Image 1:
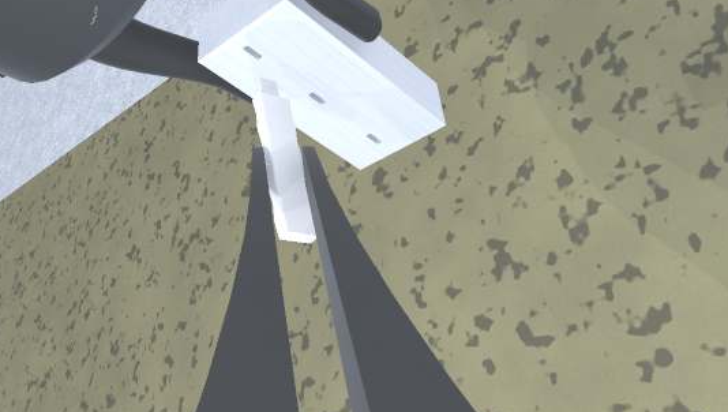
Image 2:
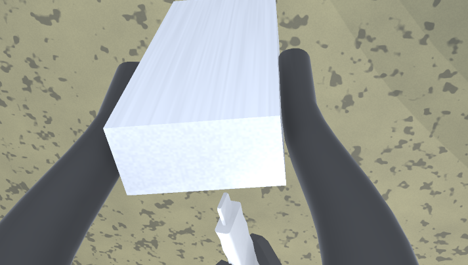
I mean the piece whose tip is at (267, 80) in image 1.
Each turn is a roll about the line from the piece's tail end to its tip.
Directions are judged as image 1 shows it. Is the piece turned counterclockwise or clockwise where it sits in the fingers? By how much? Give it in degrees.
28° clockwise
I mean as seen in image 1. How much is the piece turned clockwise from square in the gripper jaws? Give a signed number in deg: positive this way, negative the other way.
28
